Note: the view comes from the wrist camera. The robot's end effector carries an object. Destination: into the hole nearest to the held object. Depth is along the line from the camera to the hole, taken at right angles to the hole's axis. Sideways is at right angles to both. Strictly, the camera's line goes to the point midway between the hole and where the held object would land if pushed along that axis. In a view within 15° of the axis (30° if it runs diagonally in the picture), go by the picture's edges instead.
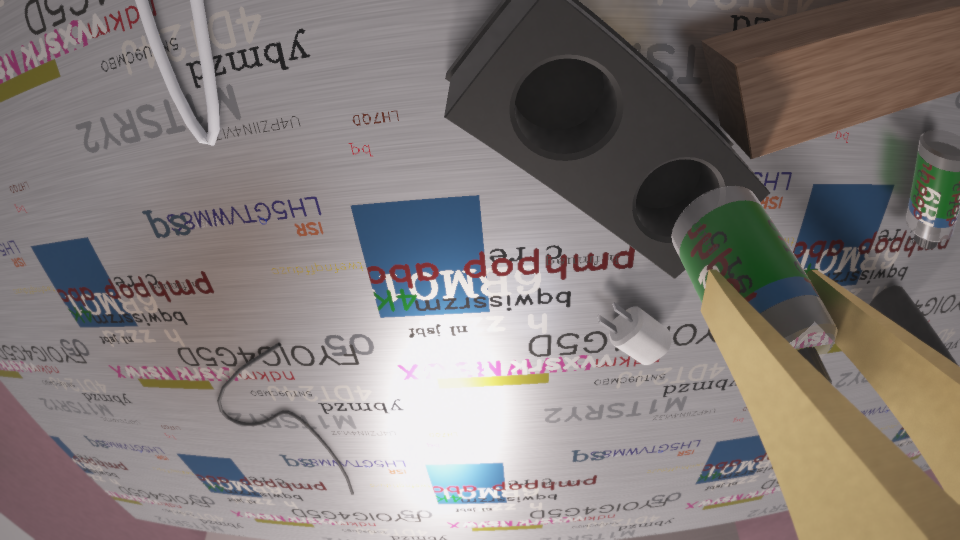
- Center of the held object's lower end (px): [713, 218]
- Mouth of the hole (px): [680, 202]
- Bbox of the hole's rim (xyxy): [637, 161, 721, 239]
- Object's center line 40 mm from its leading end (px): [761, 304]
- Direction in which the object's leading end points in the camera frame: [-0.16, -0.77, 0.62]
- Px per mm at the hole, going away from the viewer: 1.9
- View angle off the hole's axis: 37 deg
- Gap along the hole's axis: 0.024 m
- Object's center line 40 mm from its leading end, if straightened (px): [754, 288]
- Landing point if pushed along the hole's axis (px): [693, 187]
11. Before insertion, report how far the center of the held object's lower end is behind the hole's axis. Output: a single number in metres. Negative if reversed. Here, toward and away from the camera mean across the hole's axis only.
-0.003
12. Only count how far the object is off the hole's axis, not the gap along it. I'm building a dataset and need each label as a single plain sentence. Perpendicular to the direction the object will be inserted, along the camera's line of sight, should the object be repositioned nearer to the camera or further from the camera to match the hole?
It should be repositioned further from the camera.
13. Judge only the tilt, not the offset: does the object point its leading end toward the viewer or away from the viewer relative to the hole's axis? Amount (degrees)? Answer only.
Toward, 15 deg
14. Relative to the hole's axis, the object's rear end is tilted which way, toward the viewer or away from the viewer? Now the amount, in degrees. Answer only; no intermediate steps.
Away, 15 deg
